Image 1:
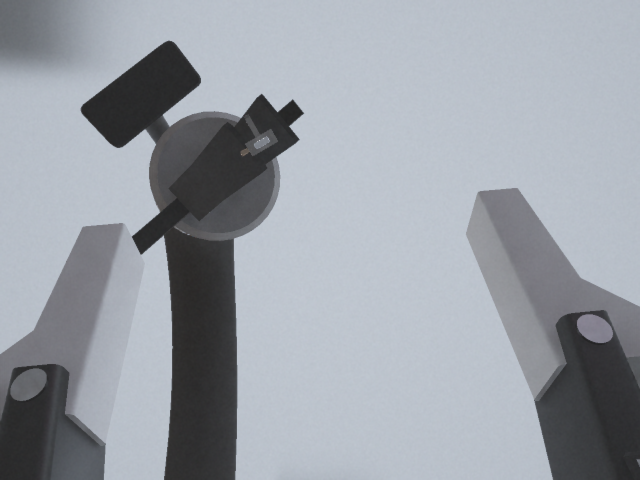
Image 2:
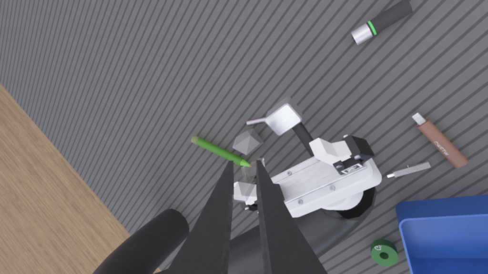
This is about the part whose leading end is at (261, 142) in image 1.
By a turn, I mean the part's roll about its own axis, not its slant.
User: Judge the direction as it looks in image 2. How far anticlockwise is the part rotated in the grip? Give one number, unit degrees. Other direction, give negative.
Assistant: 10.3
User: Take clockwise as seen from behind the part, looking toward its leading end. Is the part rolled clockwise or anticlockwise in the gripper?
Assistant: Anticlockwise
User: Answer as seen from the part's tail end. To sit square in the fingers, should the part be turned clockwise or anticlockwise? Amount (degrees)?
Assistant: Clockwise, 10.3°
